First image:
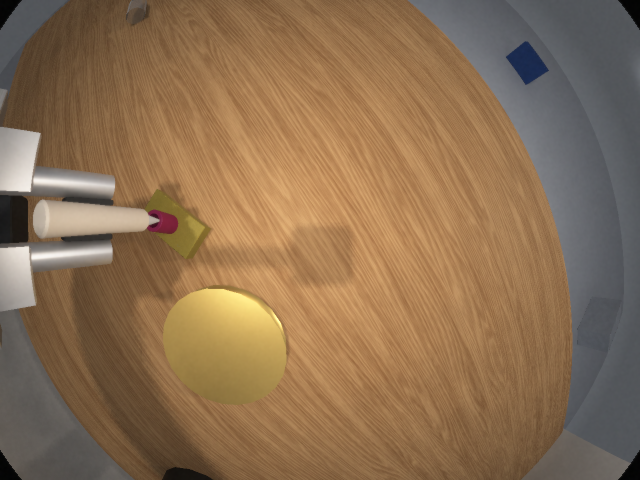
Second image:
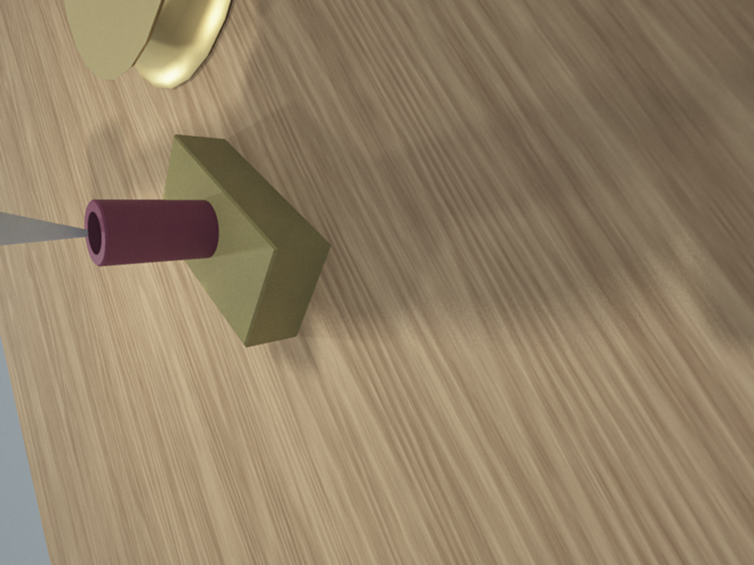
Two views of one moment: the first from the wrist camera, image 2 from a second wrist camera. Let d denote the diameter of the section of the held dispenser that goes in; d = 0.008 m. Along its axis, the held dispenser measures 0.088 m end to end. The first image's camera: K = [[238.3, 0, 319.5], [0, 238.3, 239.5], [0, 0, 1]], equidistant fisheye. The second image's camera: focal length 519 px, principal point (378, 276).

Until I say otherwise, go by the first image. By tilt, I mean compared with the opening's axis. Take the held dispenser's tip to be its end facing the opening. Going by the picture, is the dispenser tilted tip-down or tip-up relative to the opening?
tip-up
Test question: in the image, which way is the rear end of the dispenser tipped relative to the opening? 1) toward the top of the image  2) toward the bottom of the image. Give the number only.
2
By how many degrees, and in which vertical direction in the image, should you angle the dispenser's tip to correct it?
5° down
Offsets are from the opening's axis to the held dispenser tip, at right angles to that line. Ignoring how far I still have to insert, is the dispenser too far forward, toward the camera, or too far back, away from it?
It's too far forward.
